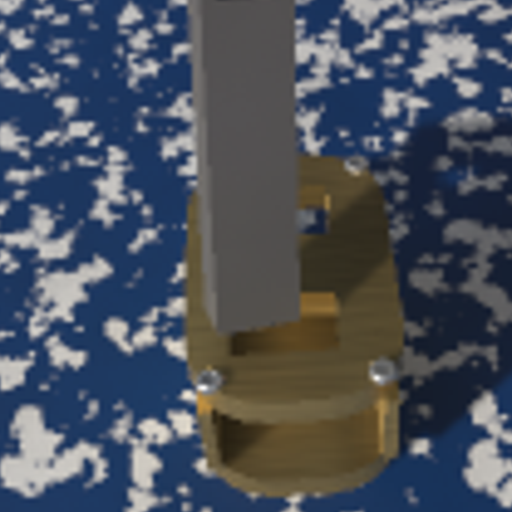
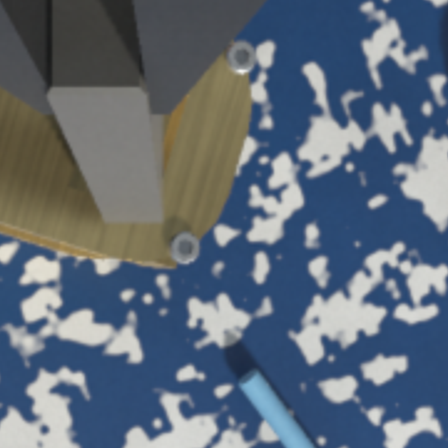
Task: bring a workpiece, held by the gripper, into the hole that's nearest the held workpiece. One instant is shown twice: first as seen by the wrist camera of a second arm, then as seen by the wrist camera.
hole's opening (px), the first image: (282, 323)
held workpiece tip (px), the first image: (252, 318)
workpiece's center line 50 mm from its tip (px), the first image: (243, 89)
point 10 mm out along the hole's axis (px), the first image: (280, 292)
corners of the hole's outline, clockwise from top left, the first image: (227, 298), (335, 291), (340, 348), (227, 355)
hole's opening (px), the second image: (129, 136)
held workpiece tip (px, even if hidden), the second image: (134, 172)
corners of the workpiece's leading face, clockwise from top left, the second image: (108, 125), (159, 125), (159, 219), (108, 219)
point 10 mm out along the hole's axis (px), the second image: (144, 131)
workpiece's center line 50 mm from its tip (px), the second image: (117, 99)
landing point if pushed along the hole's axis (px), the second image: (128, 173)
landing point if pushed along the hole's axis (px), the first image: (254, 330)

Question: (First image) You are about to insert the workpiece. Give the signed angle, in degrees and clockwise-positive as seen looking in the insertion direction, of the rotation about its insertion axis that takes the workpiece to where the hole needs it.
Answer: +16°

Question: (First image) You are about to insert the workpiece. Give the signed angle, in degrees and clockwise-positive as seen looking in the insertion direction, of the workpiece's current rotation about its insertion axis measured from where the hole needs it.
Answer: -16°

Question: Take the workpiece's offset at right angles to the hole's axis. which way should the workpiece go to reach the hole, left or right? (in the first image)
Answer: right

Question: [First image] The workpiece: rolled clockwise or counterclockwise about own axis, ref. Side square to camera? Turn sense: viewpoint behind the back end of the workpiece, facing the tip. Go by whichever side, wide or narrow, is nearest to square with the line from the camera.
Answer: counterclockwise

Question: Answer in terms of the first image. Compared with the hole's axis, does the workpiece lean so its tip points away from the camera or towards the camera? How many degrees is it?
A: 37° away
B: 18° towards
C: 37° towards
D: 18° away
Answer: B

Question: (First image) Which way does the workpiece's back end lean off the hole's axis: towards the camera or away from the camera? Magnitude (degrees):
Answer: away, 18°

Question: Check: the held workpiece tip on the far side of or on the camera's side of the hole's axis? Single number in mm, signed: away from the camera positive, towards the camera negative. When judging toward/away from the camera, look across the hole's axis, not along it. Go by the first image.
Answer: -1

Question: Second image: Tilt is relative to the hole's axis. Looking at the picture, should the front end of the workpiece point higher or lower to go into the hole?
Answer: higher

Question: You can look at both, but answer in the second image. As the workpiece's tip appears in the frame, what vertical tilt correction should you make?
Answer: Tip tilted up

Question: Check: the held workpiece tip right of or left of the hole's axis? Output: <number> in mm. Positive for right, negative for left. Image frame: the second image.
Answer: 0
